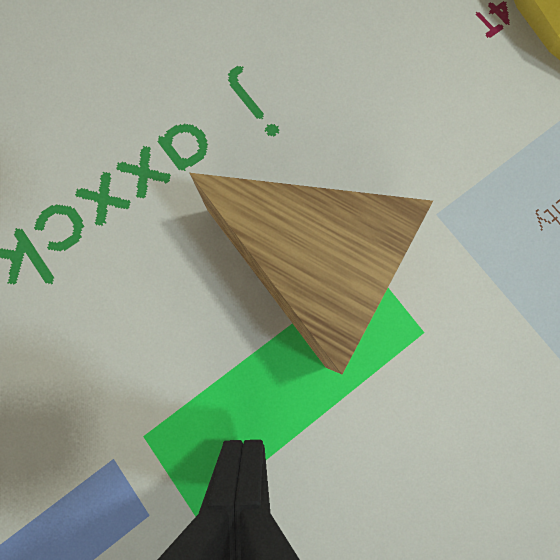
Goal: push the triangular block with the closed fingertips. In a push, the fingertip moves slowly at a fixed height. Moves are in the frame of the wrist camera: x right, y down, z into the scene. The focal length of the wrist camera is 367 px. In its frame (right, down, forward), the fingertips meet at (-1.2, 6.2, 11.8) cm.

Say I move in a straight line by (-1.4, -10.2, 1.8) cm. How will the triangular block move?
It slides, and turns clockwise by about 15° (seen from above).
